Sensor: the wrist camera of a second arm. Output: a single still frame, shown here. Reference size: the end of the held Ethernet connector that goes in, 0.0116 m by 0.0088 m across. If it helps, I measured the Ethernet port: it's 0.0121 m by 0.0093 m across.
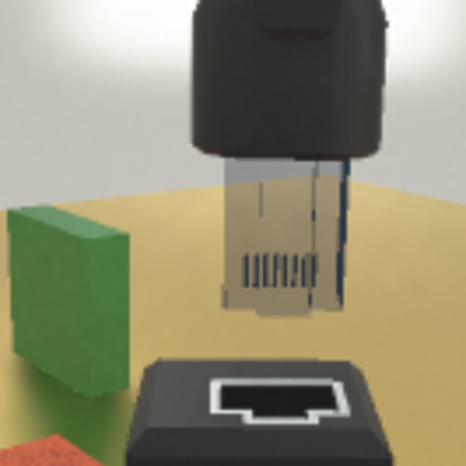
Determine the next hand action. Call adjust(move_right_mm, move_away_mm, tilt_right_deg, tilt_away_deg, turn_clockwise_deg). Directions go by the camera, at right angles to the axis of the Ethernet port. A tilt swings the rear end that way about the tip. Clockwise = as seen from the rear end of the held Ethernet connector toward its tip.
adjust(0.0, 0.0, 0, 0, 0)
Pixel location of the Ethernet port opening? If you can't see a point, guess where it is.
(278, 397)
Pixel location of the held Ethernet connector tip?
(281, 301)
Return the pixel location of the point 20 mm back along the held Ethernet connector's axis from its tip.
(287, 97)
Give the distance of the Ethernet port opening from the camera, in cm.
10.1 cm
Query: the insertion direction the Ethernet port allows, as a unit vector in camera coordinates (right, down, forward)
[-0.02, 0.95, 0.31]
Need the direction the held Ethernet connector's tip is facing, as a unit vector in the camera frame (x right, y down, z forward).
[-0.02, 0.95, 0.31]
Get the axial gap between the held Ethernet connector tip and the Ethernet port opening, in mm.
10 mm
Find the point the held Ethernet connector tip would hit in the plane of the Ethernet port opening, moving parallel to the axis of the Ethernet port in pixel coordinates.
(278, 397)
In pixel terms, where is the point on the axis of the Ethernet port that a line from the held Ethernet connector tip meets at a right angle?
(281, 301)
